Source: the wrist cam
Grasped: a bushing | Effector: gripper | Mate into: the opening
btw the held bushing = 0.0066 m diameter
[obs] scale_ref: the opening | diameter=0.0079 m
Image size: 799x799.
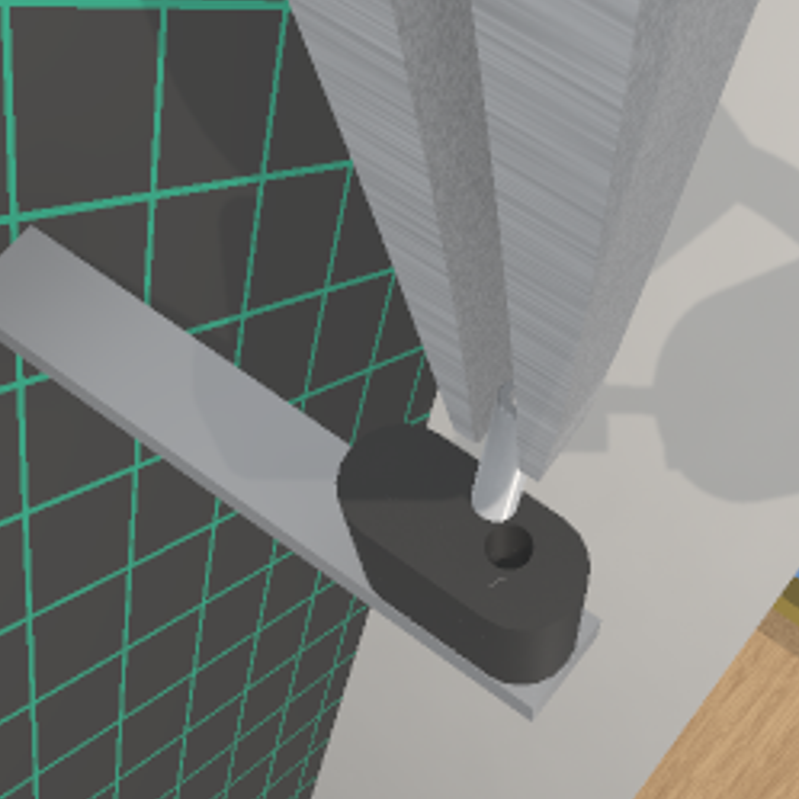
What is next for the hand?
Swing the bushing's rear end 11 deg to the left and 9 deg toward the viewer, pivoting on its tip. Move the bushing 2.1 mm to the right and 1.4 mm away from the viewer. Then push it straight in.
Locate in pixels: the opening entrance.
(509, 546)
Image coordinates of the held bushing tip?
(494, 501)
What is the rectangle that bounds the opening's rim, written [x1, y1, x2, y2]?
[484, 523, 533, 569]
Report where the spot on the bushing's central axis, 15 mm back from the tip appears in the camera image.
(515, 428)
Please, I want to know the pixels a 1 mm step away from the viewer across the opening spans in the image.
5.9
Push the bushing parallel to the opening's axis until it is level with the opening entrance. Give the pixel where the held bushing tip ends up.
(495, 555)
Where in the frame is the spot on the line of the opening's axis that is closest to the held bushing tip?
(509, 492)
